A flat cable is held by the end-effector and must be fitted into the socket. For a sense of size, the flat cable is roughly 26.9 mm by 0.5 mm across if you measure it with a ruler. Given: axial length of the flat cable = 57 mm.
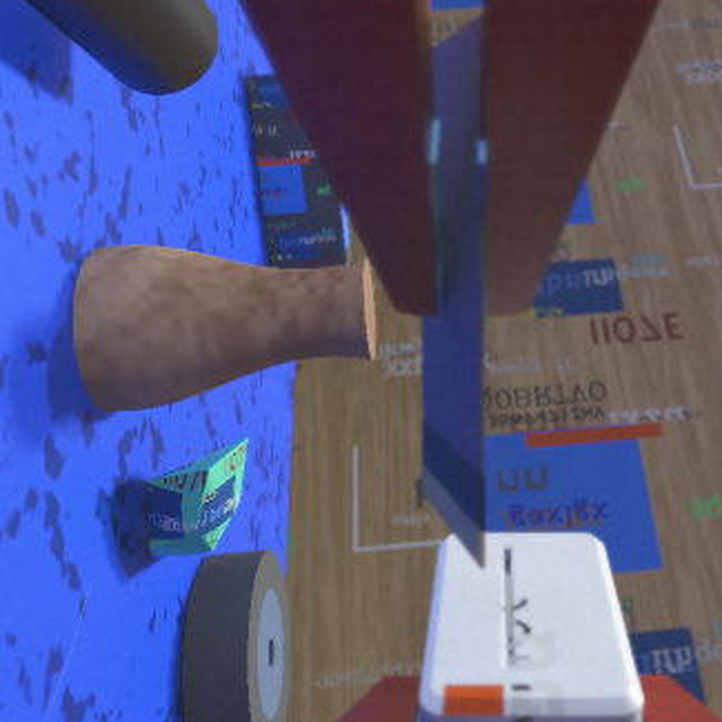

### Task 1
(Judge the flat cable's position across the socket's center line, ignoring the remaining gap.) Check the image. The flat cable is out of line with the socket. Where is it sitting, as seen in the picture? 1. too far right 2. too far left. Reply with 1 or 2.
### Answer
2
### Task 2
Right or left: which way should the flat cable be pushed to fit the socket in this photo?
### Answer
It should be pushed to the right.
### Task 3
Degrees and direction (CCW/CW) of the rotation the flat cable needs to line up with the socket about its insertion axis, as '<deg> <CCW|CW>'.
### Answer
17.6 CW
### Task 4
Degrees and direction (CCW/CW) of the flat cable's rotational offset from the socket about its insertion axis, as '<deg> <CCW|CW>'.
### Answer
17.6 CCW
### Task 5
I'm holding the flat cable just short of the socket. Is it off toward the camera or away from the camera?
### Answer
It's off toward the camera.
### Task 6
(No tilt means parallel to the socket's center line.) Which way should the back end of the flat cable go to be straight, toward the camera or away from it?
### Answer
Toward the camera, by 5.7°.
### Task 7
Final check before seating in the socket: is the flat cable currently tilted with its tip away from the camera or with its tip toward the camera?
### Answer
It is tilted with its tip 5.7° toward the camera.
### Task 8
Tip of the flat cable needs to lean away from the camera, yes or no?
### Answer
Yes
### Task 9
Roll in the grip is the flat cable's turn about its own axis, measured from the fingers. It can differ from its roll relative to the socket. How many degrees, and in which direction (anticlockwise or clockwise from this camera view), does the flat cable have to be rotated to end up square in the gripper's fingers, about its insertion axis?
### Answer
17.6°, clockwise
